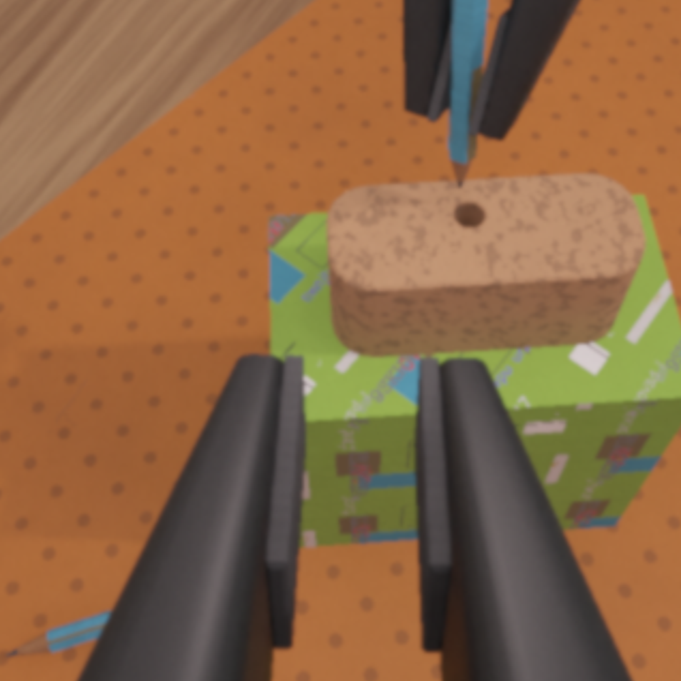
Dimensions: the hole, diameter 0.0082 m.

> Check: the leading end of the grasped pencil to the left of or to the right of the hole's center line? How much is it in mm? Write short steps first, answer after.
Leading end at (459, 187), hole at (469, 214)
Gap along the axis ≈ 7.6 mm
Pushed straight in, it lands at (457, 204)
Its miss has a component of 13.2 px to the left
Scale that way ≈ 3.87 px/mm
Offset = 13.2 / 3.87 = 3.4 mm
Answer: 3.4 mm left
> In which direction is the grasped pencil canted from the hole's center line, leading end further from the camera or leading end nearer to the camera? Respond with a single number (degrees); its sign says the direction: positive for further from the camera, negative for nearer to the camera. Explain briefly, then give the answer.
If it were straight, the grasped pencil would be seen about 36° from end-on
It's seen about 37° from end-on
Its top leans 37 - 36 = 1° further from the camera, so its leading end points nearer to the camera
Answer: -1
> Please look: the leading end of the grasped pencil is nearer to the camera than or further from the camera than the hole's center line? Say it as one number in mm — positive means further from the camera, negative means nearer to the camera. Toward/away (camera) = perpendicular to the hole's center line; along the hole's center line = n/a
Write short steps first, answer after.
Leading end at (459, 187), hole at (469, 214)
Gap along the axis ≈ 7.6 mm
Pushed straight in, it lands at (457, 204)
Its miss has a component of 8.1 px further from the camera
Scale that way ≈ 3.16 px/mm
Offset = 8.1 / 3.16 = 2.6 mm
Answer: 2.6
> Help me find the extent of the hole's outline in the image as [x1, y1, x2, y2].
[453, 201, 485, 227]
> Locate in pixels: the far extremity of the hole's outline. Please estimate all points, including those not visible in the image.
(471, 201)
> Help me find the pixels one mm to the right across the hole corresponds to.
3.9
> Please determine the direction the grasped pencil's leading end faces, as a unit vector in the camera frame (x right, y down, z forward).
[0.05, 0.60, 0.80]
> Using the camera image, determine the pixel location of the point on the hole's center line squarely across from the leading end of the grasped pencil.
(472, 197)
